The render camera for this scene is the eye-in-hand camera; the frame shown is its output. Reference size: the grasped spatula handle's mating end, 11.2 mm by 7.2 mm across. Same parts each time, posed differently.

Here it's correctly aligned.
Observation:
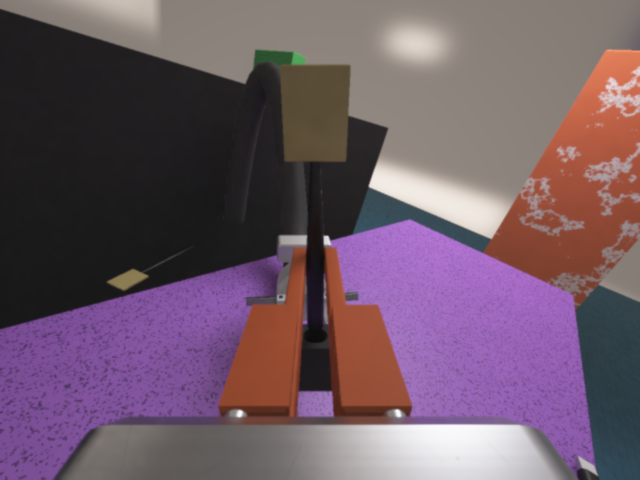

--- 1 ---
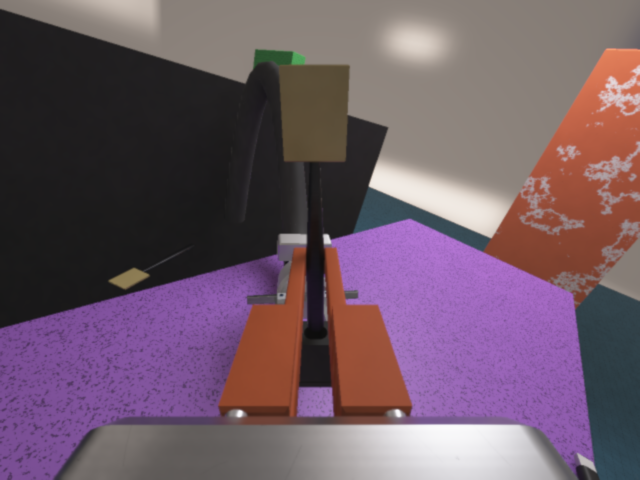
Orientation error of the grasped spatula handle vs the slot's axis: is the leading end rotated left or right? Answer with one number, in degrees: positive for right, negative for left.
0.1

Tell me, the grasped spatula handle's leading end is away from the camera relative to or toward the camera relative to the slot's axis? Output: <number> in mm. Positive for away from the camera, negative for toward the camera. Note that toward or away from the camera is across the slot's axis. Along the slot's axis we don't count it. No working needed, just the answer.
-2.1

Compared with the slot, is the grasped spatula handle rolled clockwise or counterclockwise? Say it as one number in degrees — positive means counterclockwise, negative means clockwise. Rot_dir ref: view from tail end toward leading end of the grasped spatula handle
0.0

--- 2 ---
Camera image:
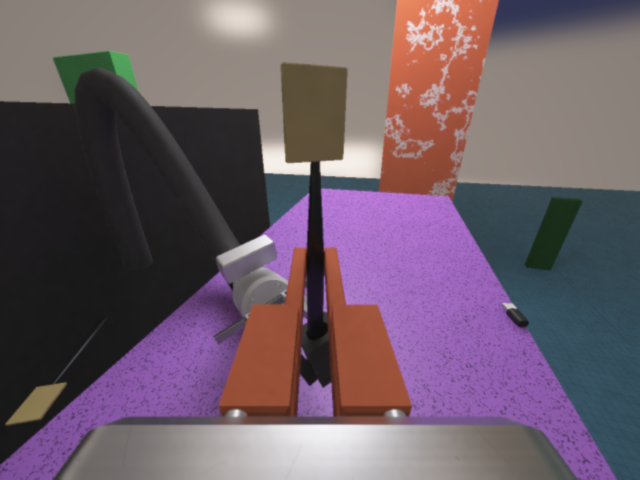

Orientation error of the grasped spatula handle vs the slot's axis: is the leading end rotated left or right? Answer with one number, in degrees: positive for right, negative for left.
-14.5

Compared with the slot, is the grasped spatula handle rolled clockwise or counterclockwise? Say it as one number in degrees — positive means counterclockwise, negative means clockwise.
-5.8

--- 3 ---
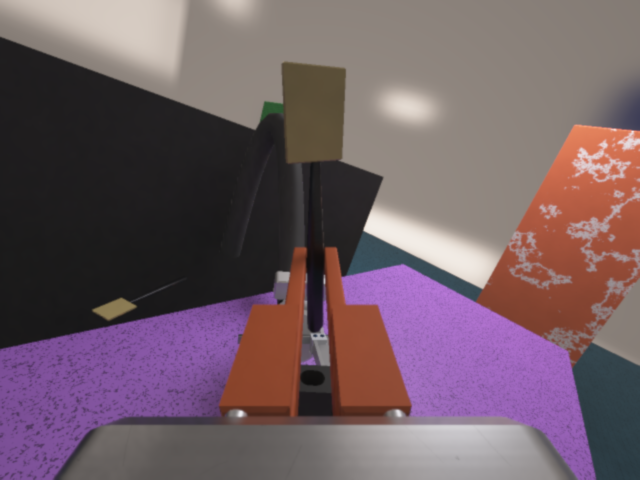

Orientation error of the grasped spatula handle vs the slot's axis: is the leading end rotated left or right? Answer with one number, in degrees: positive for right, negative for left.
3.3

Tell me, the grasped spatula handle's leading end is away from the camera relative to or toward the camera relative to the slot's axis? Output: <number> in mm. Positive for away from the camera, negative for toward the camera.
12.4

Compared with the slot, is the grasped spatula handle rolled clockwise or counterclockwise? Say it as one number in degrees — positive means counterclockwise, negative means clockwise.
27.9

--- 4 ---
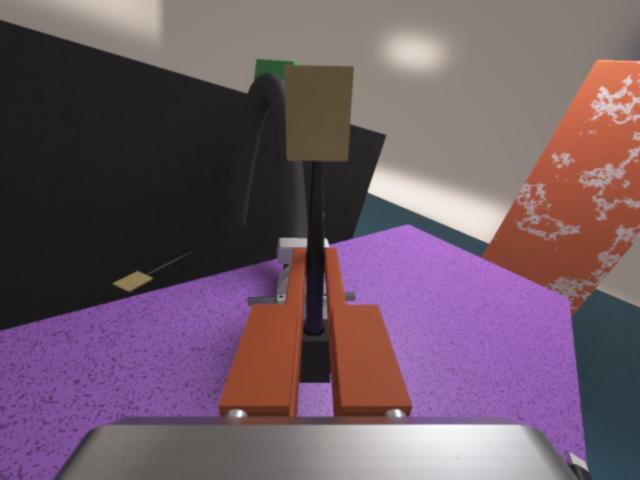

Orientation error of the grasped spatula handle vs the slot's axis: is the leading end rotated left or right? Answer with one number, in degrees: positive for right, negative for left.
-1.0

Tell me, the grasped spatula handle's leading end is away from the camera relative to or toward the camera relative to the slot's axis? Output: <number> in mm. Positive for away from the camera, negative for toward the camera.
-12.2

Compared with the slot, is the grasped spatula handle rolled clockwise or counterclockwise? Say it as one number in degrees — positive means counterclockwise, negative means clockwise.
0.9

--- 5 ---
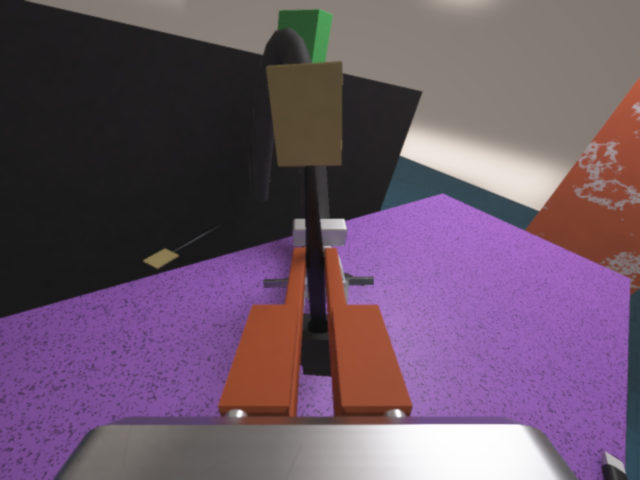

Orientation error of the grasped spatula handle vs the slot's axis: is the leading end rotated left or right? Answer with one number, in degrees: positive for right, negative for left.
-0.6

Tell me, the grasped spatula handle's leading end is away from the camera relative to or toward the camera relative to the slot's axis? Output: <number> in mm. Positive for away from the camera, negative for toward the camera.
0.3

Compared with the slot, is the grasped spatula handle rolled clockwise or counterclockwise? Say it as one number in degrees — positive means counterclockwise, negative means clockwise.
0.0

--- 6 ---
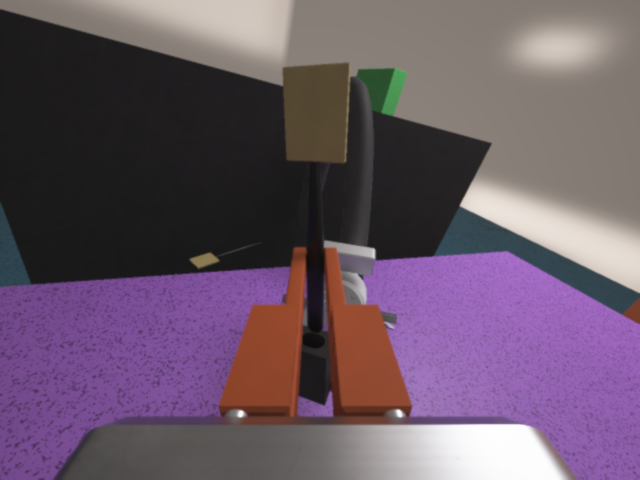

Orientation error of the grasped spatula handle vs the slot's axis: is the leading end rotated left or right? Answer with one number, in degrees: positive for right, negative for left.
0.3

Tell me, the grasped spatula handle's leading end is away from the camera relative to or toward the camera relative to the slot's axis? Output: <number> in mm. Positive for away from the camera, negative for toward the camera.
5.2

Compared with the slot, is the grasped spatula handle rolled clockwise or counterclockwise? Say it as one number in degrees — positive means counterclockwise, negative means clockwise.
1.2

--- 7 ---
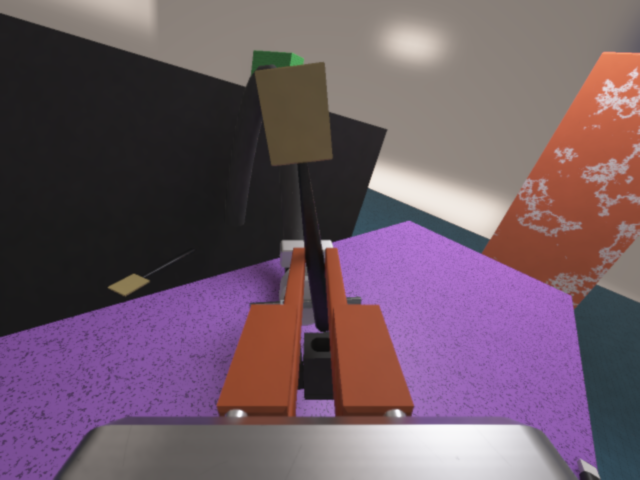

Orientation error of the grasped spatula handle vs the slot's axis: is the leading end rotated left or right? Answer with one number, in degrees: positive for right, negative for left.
6.4

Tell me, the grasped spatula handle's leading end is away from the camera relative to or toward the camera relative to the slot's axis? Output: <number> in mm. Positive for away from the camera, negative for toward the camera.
3.1

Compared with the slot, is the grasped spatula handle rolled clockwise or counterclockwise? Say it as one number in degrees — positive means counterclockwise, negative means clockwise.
-0.5
